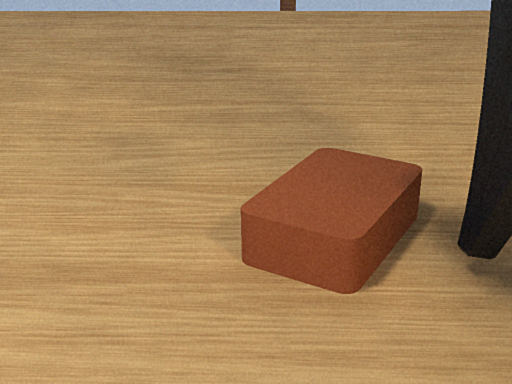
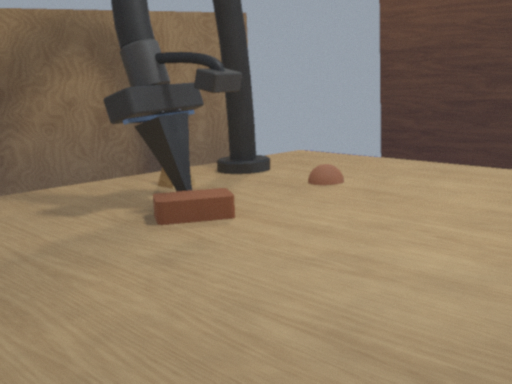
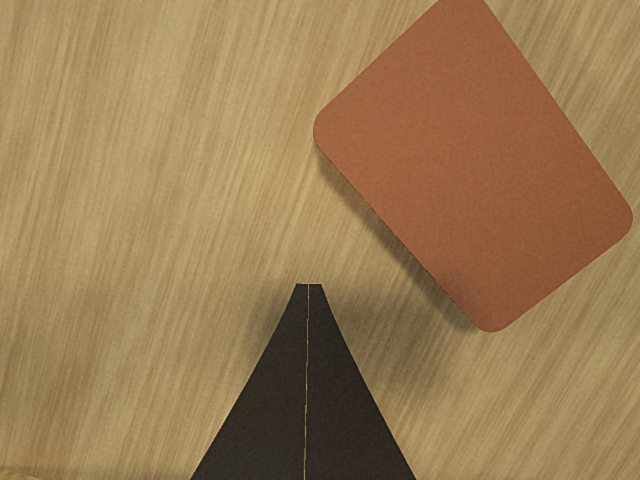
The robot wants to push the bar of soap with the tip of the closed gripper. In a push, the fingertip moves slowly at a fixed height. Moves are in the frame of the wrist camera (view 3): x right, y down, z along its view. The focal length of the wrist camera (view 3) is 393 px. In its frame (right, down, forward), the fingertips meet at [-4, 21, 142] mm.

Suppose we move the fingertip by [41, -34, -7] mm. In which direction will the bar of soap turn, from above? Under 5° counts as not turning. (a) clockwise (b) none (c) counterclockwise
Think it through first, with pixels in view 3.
The push goes from [308, 297] to [428, 200].
In view 3, it goes mostly right.
The center of mass is at [461, 174]. Projected to the push's height, it's at [457, 173].
The push's line passes through the center of mass.
Pushing right, through the center of mass, slides it with almost no turn.
Answer: b

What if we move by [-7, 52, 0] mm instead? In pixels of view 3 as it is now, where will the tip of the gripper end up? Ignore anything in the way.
[289, 442]
